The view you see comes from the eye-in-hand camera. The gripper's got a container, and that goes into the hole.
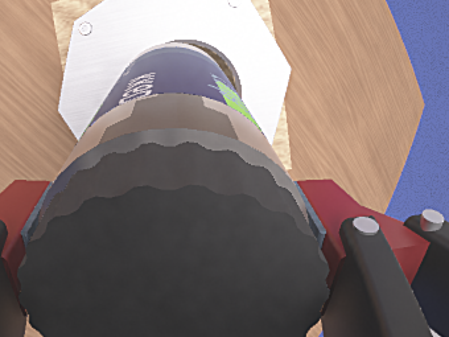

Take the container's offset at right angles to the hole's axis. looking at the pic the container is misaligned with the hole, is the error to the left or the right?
to the left

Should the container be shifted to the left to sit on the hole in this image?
No

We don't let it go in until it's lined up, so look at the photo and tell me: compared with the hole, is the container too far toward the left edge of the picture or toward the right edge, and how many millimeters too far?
Toward the left edge, 6.0 mm

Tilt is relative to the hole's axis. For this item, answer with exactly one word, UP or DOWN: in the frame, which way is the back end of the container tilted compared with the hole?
DOWN

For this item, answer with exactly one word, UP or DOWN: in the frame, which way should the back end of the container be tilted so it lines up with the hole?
UP

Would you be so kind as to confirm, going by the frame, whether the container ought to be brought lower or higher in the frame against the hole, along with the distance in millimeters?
Lower, 1.2 mm

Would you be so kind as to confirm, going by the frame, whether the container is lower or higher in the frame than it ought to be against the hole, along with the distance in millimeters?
Higher, 1.2 mm
